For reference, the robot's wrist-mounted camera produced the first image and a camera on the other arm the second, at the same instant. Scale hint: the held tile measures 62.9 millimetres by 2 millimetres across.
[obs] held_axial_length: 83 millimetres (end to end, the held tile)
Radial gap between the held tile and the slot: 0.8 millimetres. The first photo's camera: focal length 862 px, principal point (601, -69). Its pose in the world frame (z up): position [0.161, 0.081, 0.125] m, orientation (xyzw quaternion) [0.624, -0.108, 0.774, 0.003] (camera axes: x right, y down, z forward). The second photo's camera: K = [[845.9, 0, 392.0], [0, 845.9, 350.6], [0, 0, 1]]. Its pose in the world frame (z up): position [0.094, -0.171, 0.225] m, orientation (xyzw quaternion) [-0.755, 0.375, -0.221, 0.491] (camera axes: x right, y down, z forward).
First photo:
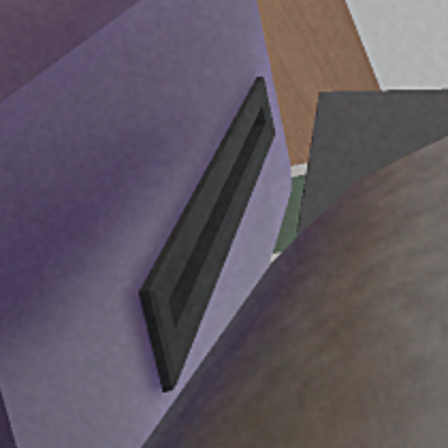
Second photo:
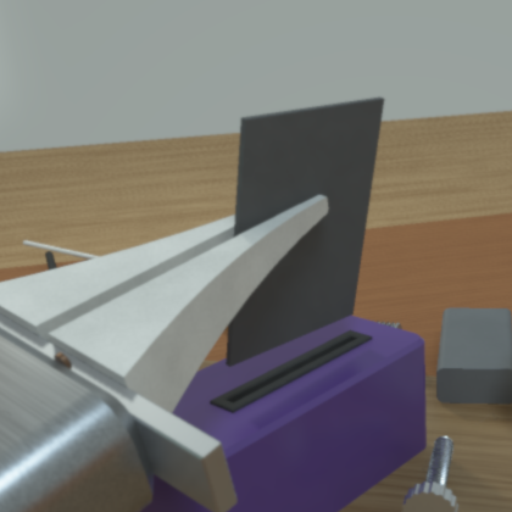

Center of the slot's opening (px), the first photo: (232, 189)
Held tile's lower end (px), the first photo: (308, 165)
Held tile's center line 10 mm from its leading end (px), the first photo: (378, 162)
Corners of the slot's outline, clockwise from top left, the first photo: (265, 103), (269, 122), (178, 333), (171, 302)
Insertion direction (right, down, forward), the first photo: [-0.97, 0.16, -0.20]
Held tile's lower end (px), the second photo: (294, 338)
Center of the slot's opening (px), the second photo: (296, 365)
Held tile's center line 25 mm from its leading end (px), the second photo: (300, 275)
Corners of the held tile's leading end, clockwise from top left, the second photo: (227, 364), (348, 313), (352, 315), (231, 366)
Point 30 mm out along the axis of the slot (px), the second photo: (289, 288)
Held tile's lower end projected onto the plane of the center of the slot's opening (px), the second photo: (296, 364)
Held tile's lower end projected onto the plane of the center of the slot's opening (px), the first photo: (232, 181)
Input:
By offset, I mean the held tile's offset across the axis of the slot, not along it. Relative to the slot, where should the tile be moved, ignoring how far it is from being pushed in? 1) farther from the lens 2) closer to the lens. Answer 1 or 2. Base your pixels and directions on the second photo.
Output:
2
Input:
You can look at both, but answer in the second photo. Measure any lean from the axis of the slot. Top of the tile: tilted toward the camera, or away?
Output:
Toward
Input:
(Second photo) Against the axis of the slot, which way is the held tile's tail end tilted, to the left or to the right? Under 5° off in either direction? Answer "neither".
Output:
Right
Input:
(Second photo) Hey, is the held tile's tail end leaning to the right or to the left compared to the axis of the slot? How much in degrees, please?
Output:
Right, 10°
